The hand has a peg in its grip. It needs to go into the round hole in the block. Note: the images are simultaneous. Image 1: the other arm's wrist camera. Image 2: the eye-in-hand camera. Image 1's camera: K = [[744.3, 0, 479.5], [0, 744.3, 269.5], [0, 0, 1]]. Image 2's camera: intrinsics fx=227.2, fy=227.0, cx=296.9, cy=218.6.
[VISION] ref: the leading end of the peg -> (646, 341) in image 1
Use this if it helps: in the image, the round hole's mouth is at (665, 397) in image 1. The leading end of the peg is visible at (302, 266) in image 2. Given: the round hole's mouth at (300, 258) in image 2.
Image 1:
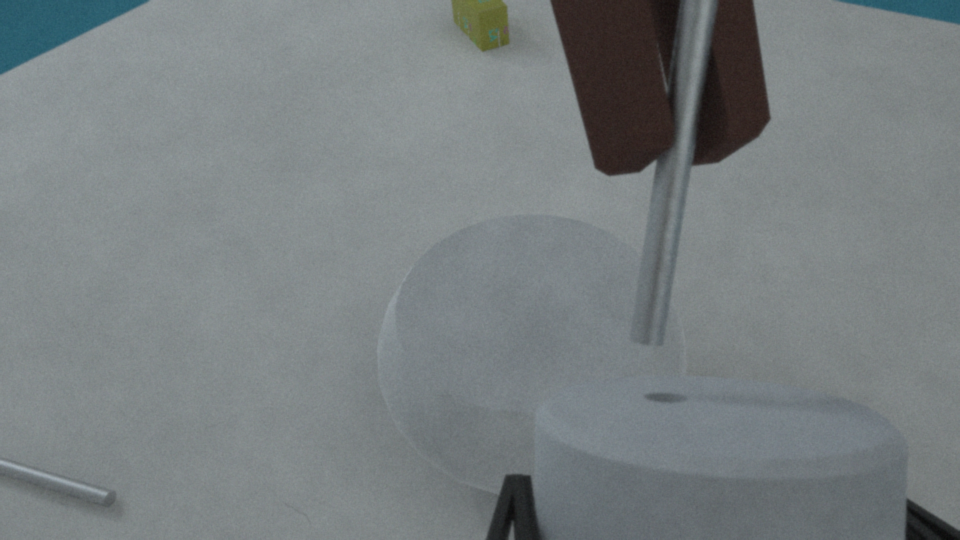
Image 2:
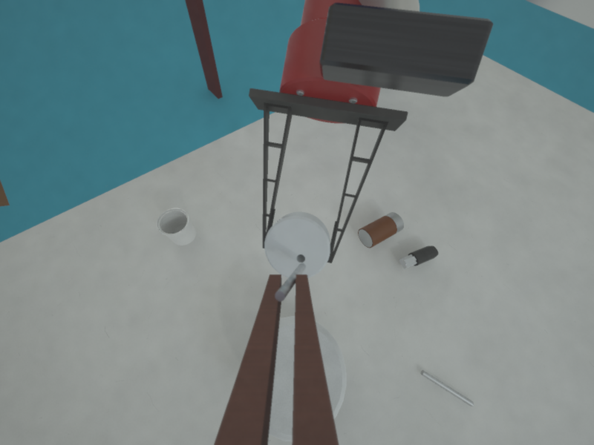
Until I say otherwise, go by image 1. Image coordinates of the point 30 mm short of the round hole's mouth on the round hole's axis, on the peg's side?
(669, 181)
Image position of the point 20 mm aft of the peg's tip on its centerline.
(668, 200)
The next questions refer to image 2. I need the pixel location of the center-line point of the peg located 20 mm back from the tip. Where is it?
(295, 276)
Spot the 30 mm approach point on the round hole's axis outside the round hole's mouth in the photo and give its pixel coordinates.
(294, 277)
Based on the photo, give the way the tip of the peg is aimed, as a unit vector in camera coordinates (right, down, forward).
[0.23, -0.07, 0.97]
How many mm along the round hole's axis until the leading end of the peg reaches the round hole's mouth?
8 mm
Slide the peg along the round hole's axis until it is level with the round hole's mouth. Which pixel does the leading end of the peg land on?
(303, 262)
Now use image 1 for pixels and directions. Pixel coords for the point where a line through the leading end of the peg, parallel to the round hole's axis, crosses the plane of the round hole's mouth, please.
(645, 394)
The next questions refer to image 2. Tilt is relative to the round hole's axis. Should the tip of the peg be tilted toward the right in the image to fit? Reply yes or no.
no
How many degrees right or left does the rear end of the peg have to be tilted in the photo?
7.1° right.
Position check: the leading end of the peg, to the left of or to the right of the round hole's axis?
Right
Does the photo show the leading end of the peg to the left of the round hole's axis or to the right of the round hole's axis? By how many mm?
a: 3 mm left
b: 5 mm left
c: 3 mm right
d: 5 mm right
c
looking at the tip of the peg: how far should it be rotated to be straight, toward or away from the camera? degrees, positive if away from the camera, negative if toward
-4.8°
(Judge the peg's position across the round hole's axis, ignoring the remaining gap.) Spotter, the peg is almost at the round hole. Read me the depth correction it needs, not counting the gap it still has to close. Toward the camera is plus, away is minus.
+2 mm
